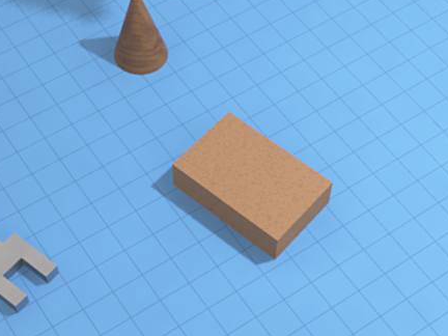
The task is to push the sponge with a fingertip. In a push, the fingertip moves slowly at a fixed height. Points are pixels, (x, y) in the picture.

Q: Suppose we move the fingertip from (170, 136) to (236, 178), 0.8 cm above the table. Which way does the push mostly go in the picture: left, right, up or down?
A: right

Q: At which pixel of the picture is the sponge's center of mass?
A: (251, 183)

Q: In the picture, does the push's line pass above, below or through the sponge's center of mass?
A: Through it

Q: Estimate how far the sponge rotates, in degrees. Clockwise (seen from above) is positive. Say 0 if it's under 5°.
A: 0
